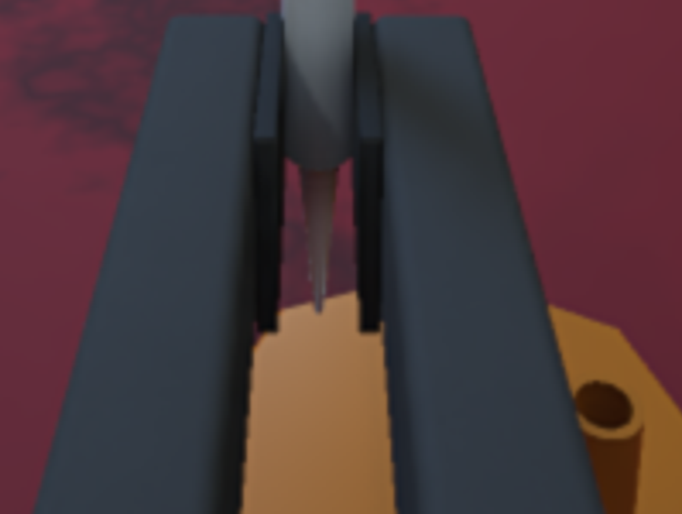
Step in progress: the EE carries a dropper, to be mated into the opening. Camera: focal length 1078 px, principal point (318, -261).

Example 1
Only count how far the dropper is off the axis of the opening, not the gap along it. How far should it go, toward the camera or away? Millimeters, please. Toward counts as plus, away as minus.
+6.0 mm
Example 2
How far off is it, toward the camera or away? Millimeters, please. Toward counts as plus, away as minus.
-6.0 mm
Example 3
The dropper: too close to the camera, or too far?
Too far
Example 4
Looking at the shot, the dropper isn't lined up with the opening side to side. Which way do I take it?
Right
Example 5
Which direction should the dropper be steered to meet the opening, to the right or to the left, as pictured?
It should be steered to the right.
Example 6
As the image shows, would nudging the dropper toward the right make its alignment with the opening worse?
No
